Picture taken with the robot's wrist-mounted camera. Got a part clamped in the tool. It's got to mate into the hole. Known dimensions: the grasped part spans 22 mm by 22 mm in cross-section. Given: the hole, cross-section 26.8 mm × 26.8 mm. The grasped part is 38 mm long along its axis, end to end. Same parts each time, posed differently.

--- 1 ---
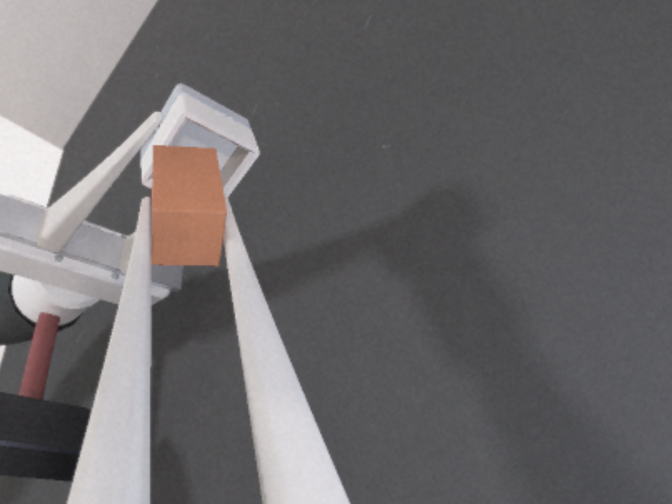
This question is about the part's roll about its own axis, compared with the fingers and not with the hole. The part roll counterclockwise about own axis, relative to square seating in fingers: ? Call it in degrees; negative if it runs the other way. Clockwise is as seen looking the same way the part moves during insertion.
-7

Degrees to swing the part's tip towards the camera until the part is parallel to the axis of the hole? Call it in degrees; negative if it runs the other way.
2

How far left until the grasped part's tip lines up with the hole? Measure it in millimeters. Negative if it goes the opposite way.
-6.8

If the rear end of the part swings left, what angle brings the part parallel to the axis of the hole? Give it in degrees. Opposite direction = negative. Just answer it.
-2

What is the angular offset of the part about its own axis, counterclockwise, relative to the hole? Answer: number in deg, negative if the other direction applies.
26

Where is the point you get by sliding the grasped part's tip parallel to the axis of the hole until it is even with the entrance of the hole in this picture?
[182, 168]

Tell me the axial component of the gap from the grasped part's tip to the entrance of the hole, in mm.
3.0

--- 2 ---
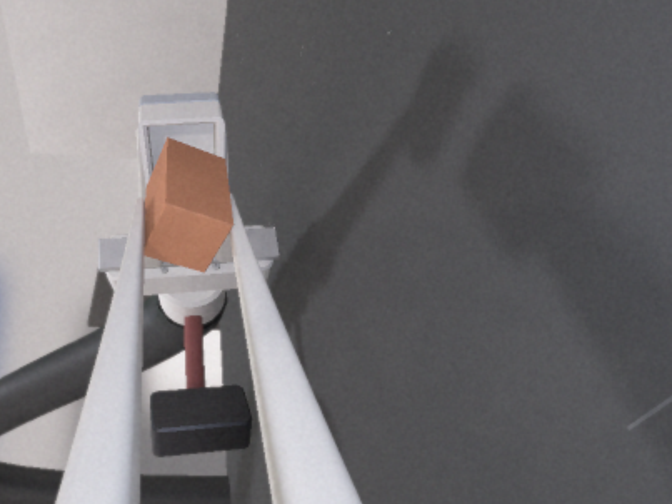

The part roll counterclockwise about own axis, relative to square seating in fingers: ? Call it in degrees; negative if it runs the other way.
-25

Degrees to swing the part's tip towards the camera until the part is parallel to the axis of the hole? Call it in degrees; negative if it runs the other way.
-1

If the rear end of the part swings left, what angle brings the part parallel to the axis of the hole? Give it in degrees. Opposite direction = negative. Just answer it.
-2

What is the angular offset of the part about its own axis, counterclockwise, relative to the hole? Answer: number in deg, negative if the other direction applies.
-25

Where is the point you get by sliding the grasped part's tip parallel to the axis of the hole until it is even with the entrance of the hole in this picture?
[182, 141]

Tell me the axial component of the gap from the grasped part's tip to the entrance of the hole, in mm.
22.3

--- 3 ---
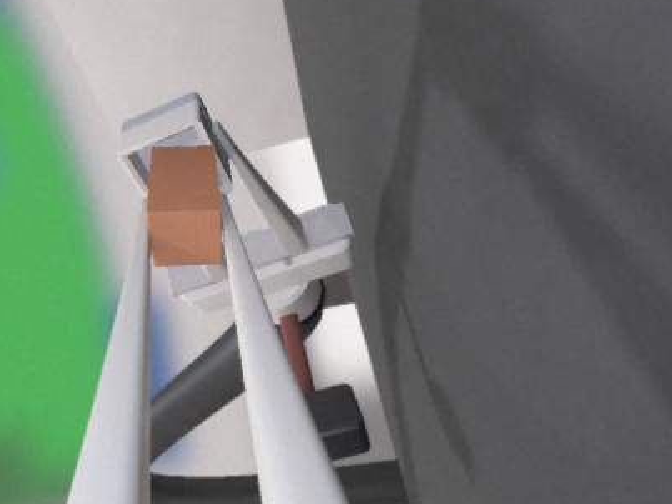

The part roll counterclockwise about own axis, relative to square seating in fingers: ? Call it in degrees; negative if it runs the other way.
0

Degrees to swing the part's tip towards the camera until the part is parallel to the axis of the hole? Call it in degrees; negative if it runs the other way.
0

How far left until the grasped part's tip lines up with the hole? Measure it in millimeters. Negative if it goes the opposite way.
3.1

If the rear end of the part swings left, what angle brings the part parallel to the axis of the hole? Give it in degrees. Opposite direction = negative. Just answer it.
0

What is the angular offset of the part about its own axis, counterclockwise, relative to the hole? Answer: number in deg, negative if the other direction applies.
-22

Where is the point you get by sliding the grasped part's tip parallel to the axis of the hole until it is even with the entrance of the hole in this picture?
[185, 168]

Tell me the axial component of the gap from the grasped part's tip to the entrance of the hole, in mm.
2.5
